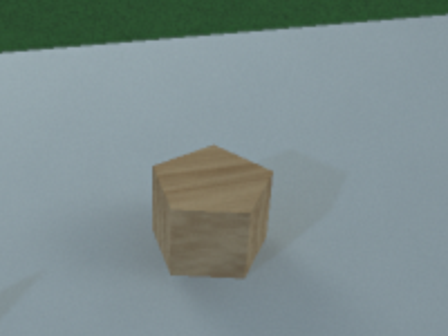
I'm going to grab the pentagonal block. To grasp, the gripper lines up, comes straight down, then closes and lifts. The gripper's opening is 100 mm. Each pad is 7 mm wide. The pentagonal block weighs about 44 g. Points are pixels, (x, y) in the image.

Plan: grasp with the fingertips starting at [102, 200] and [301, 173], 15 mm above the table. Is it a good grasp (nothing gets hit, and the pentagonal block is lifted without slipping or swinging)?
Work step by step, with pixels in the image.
Way in: clear.
The fingers overlap it by 23 mm from their tips.
They only catch its edge, so the first finger pushes it aside.
Answer: No.
